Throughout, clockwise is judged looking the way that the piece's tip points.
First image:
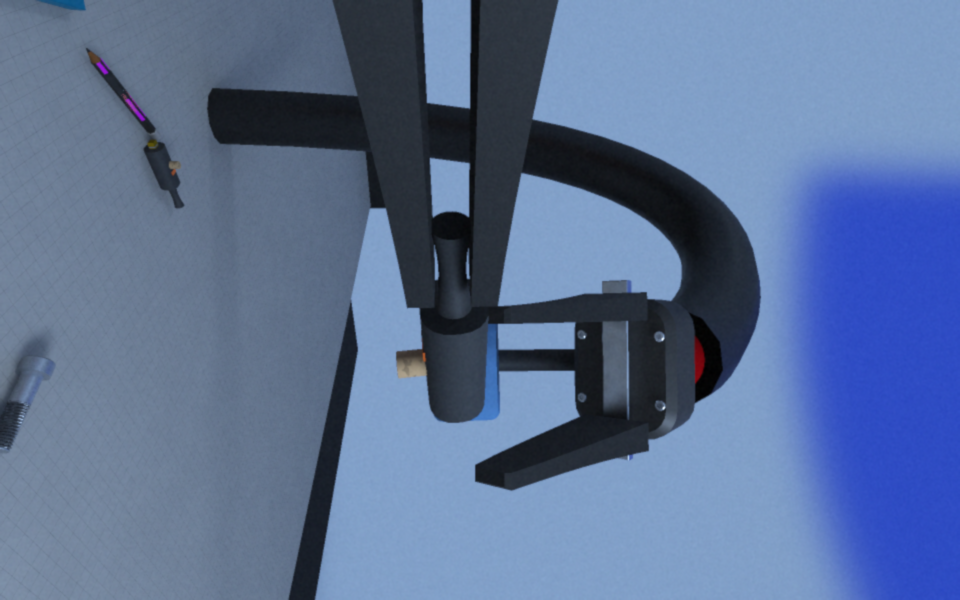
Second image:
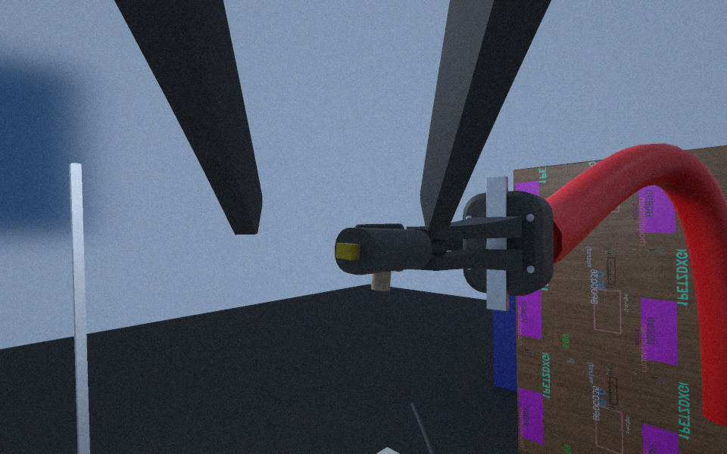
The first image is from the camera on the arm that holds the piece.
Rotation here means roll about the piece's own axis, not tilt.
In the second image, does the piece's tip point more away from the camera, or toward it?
toward
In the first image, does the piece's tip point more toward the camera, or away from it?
away
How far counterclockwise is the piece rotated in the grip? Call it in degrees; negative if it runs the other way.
5
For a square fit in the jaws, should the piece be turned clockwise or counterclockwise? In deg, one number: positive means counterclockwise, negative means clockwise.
-5
